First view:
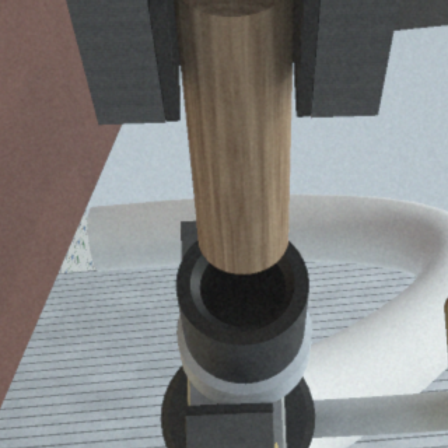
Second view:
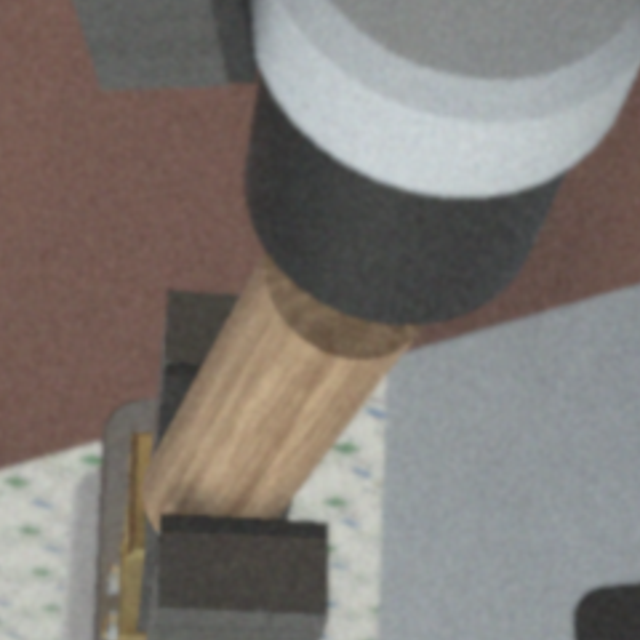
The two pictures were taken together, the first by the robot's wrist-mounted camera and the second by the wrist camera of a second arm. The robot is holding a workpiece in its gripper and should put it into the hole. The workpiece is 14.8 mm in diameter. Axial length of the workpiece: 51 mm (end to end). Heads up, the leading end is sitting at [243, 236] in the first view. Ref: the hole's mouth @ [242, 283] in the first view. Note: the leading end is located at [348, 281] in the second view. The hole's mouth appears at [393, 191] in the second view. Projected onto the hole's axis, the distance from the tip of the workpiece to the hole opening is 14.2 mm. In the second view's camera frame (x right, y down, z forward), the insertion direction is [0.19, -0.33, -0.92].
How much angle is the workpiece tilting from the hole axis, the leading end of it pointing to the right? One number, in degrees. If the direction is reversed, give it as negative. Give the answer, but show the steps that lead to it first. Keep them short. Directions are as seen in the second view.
Leading end at [348, 281]
50 mm back along its center line: [212, 492]
If it were straight, that would be at [286, 499]
The difference has a component of 73.4 px to the left
At about 9.22 px/mm, that's 73.4 / 9.22 = 8.0 mm
Its tail end leans asin(8.0 / 50) = 9° that way, so its leading end points to the right
Final answer: 9
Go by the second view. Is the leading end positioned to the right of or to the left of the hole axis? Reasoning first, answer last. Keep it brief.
Leading end at [348, 281], hole at [393, 191]
Gap along the axis ≈ 14.2 mm
Pushed straight in, it lands at [373, 194]
Its miss has a component of 18.8 px to the left
Scale that way ≈ 12.75 px/mm
Offset = 18.8 / 12.75 = 1.5 mm
Final answer: left
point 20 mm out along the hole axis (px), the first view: [240, 228]
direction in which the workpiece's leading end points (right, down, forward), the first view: [0.02, 0.49, 0.87]
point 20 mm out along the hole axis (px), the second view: [358, 309]
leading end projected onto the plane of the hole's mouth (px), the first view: [244, 274]
